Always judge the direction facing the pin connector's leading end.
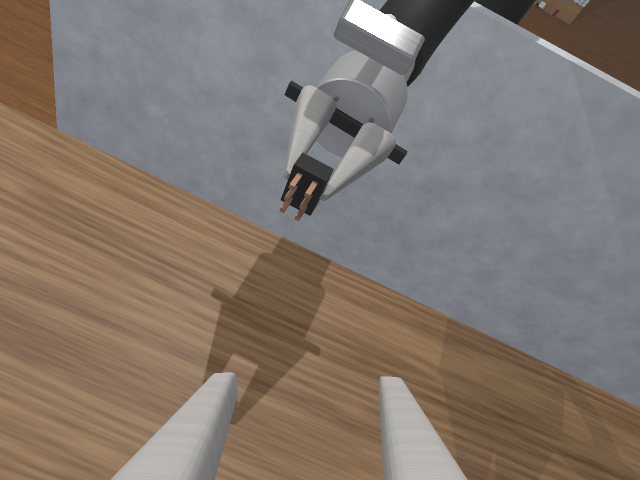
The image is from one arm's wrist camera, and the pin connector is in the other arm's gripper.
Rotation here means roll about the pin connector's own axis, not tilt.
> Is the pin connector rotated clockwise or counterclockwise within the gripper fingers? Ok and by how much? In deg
counterclockwise, 5°
